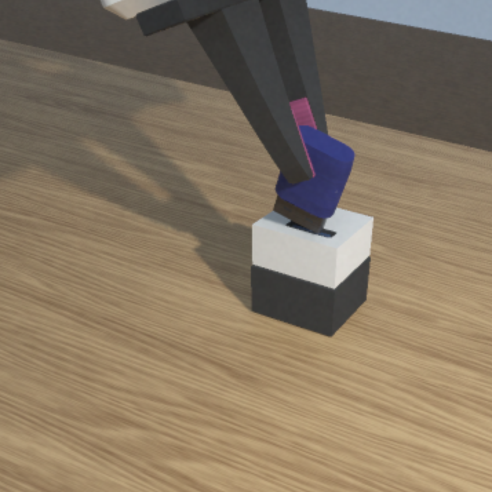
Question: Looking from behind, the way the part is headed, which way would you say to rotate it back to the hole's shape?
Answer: Clockwise.
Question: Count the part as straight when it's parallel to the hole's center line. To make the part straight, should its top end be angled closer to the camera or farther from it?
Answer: It should be angled farther from the camera.
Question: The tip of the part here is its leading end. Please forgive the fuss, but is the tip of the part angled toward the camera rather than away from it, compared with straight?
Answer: No
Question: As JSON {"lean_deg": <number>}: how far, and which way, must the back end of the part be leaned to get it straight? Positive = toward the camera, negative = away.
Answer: {"lean_deg": -17}
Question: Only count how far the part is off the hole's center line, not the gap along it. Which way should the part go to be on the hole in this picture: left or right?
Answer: right
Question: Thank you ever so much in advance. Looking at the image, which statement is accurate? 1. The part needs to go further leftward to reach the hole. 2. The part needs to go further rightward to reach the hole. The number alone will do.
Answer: 2
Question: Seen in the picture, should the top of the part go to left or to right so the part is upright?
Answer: left
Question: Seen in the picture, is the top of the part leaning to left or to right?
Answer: right
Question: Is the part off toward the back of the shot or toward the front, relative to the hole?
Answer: Toward the front
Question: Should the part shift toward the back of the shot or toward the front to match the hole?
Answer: Toward the back
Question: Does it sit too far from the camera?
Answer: No.
